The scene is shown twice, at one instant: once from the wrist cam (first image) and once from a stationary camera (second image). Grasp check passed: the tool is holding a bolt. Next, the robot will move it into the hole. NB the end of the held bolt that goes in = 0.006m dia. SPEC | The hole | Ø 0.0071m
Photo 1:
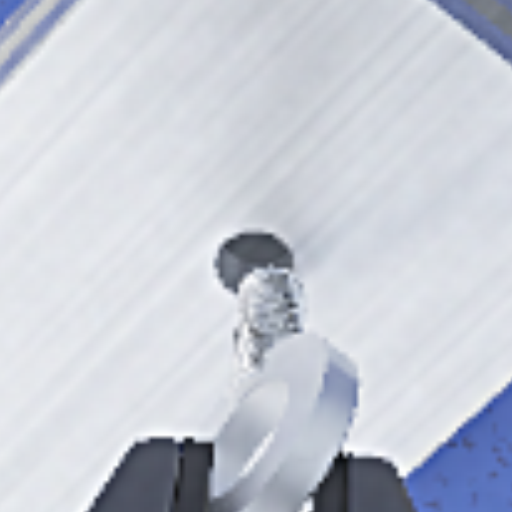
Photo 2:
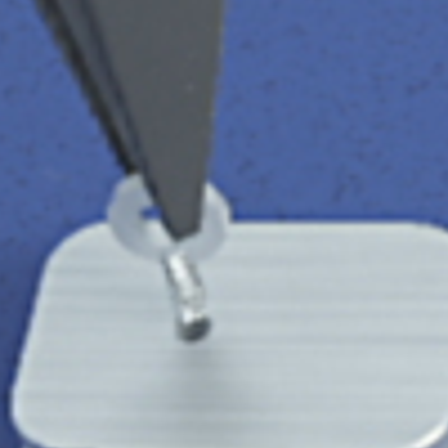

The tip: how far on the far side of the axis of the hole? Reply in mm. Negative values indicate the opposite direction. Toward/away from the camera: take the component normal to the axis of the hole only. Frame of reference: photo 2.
1.9

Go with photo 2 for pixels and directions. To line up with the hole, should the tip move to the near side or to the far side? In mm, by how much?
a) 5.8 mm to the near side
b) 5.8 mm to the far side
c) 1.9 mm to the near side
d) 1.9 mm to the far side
c
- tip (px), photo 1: (272, 294)
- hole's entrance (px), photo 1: (254, 265)
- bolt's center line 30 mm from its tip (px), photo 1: (255, 503)
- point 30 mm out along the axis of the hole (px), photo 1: (236, 470)
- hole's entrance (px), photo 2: (192, 327)
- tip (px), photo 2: (190, 307)
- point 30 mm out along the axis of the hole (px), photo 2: (165, 210)
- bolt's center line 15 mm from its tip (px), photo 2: (176, 250)
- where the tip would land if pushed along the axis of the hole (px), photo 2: (193, 318)
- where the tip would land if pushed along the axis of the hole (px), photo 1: (273, 277)
